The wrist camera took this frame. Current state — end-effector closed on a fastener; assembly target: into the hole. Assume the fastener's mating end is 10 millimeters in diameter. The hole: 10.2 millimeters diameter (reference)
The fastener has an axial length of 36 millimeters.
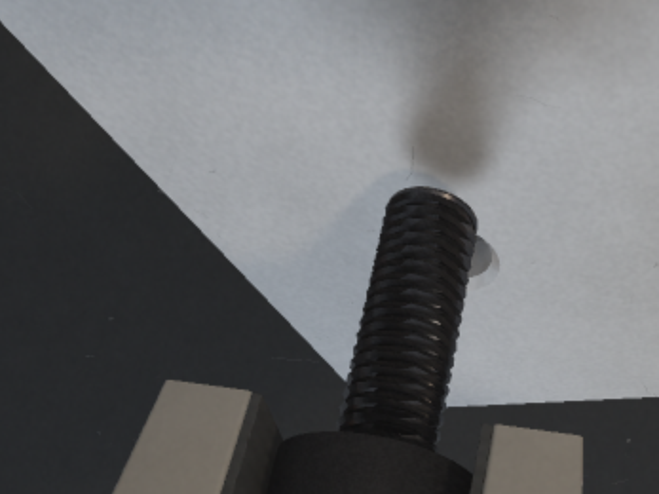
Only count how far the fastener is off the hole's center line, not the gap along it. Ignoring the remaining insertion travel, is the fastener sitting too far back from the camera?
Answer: No.

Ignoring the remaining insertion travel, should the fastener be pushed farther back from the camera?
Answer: Yes.

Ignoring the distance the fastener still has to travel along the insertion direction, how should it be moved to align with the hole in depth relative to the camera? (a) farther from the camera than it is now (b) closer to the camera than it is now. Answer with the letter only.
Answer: a

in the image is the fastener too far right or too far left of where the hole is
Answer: too far left

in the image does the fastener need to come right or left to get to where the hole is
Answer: right

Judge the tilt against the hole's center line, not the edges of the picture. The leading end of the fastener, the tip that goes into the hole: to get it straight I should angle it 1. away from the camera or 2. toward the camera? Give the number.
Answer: 1

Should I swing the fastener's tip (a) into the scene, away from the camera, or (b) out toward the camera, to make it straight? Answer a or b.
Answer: a

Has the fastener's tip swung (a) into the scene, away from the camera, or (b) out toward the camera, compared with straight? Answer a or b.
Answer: b
